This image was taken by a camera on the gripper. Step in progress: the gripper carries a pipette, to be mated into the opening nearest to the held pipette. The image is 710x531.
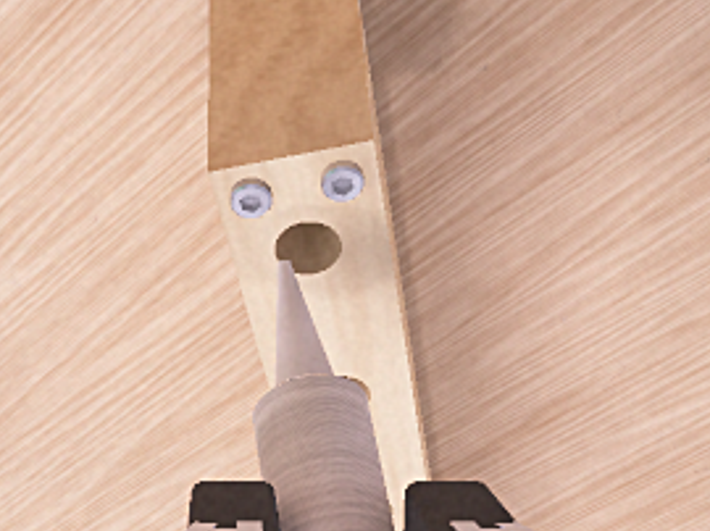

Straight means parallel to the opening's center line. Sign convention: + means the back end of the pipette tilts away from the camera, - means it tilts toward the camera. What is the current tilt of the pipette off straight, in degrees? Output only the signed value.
+7
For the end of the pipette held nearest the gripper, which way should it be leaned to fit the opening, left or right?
left
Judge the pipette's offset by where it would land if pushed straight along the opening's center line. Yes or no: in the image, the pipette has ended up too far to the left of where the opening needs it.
Yes
